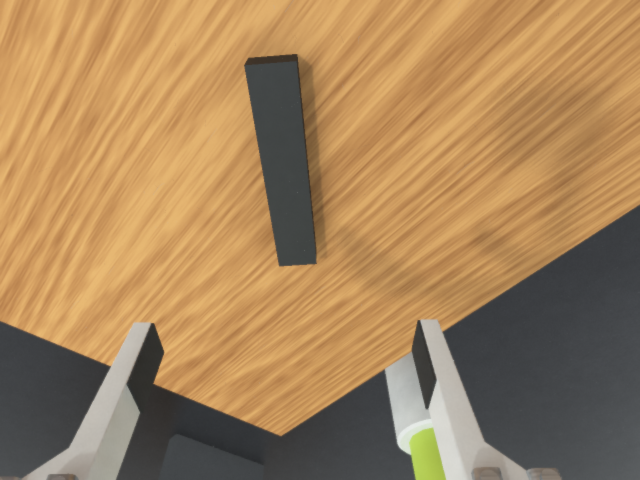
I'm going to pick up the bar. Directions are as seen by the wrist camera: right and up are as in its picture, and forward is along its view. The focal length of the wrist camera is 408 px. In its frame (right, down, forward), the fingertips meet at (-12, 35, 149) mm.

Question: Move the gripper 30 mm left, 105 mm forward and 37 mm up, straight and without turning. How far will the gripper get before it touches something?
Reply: All the way
